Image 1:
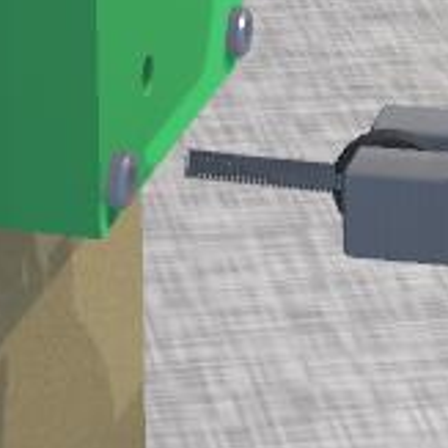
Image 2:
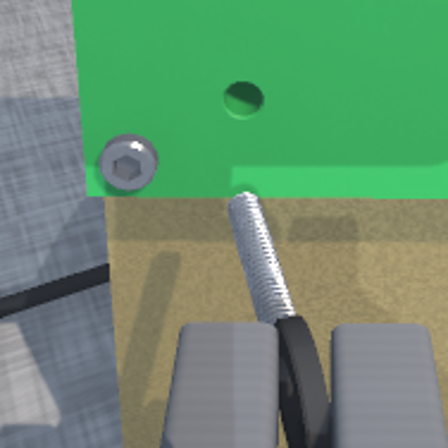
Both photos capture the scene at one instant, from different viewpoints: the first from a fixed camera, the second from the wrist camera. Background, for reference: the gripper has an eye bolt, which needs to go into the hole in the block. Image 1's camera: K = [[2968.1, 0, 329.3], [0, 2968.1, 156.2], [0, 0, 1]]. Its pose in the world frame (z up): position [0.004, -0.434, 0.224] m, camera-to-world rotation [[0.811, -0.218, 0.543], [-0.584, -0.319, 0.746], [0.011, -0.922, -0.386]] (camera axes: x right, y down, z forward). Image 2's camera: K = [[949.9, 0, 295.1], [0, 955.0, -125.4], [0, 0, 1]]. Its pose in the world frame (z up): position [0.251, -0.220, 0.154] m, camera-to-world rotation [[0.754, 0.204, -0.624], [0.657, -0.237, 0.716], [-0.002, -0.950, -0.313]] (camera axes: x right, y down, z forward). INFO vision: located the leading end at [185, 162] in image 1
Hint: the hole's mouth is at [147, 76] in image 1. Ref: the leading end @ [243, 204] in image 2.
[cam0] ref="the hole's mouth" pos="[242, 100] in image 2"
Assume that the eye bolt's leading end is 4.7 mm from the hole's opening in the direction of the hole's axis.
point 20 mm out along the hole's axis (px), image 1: [308, 92]
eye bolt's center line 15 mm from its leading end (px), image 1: [307, 175]
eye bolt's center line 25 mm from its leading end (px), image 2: [301, 398]
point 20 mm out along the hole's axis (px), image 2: [229, 212]
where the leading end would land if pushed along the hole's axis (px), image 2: [245, 179]
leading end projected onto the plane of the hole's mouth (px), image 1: [149, 158]
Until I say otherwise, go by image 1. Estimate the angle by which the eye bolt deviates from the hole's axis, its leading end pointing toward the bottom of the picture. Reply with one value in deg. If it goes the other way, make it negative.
0
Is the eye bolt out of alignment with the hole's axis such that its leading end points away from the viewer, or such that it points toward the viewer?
toward
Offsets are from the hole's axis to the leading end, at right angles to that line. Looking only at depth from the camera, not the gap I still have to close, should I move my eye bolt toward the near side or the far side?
Toward the near side.
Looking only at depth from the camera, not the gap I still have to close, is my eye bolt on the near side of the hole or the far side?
It's on the far side.
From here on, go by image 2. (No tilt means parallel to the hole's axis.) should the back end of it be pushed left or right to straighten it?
left
